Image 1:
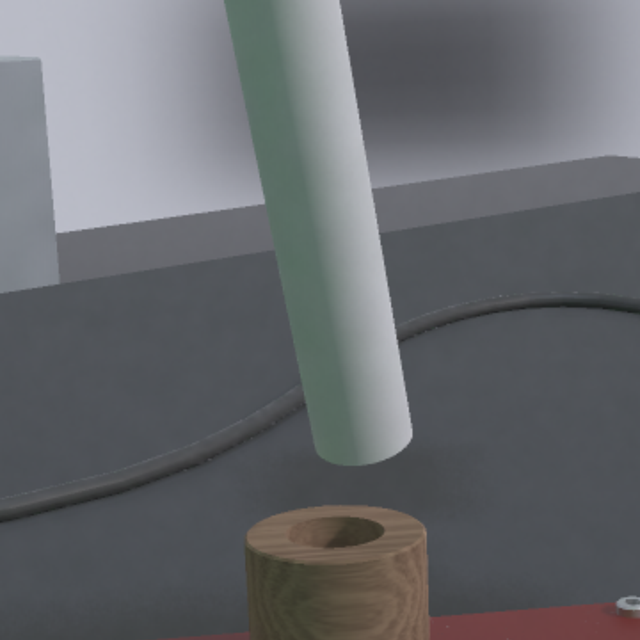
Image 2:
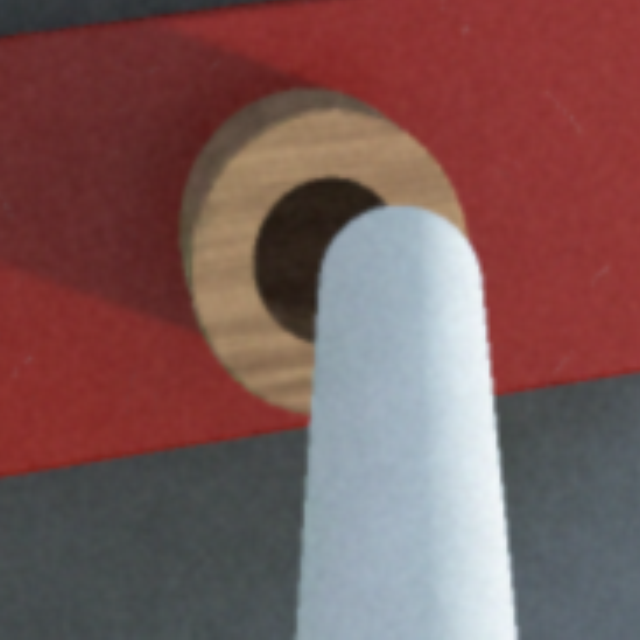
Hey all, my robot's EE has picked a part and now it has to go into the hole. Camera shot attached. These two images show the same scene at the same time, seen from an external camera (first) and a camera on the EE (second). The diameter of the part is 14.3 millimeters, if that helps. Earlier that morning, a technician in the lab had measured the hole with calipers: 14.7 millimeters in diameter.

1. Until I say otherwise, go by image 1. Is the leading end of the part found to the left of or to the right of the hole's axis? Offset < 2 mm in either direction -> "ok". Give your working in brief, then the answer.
Leading end at [363, 438], hole at [334, 531]
Gap along the axis ≈ 14.0 mm
Pushed straight in, it lands at [367, 530]
Its miss has a component of 32.4 px to the right
Scale that way ≈ 6.81 px/mm
Offset = 32.4 / 6.81 = 4.8 mm
So: Right
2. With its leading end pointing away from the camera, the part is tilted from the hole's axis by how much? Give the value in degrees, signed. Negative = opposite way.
16
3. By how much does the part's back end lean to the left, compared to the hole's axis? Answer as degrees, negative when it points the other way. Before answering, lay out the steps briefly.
Leading end at [363, 438]
50 mm back along its center line: [303, 115]
If it were straight, that would be at [350, 87]
The difference has a component of 47.5 px to the left
At about 7.48 px/mm, that's 47.5 / 7.48 = 6.4 mm
Its back end leans asin(6.4 / 50) = 7° that way, so its leading end points to the right
So: 7
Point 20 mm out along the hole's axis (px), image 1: [329, 399]
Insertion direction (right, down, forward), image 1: [0.05, 0.96, 0.27]
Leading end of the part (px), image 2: [400, 286]
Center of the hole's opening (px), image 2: [329, 260]
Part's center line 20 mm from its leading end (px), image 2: [402, 406]
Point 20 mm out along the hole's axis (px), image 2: [354, 299]
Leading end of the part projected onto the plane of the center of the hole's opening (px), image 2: [379, 259]
